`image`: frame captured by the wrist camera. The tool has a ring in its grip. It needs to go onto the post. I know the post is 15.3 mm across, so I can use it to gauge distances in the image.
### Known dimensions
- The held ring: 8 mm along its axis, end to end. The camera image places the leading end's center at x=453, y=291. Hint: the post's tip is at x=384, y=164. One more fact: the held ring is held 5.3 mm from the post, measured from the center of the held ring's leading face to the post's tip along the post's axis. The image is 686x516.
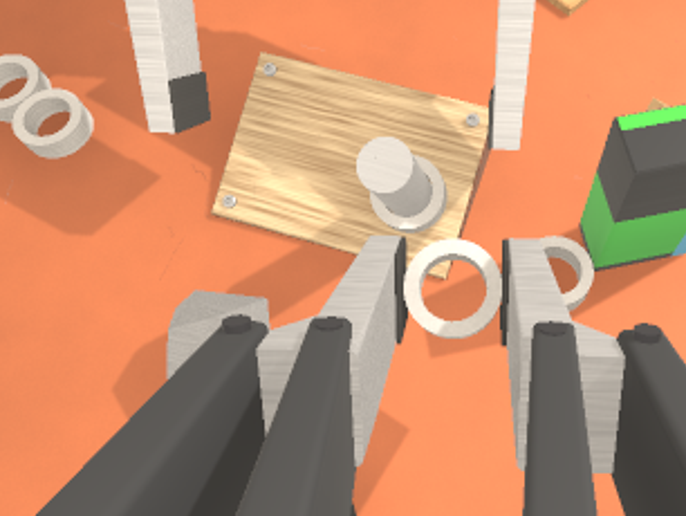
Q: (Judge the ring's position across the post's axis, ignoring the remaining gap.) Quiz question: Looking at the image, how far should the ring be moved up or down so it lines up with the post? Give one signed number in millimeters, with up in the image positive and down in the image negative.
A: +34.1 mm

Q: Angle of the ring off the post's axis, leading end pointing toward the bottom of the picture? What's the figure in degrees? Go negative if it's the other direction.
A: 3

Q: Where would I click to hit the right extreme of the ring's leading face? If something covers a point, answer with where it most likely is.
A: x=501, y=292

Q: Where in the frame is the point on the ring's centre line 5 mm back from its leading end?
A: x=453, y=289

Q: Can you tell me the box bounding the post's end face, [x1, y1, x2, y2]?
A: [356, 136, 412, 193]

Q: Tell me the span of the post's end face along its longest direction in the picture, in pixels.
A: 58

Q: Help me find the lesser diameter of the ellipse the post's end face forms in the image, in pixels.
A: 55

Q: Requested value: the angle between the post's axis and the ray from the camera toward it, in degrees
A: 19

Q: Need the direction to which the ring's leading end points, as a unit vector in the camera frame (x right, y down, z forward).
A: [0.02, 0.15, 0.99]

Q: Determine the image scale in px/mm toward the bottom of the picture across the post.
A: 3.7

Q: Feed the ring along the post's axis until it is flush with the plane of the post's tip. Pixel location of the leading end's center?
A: x=456, y=293
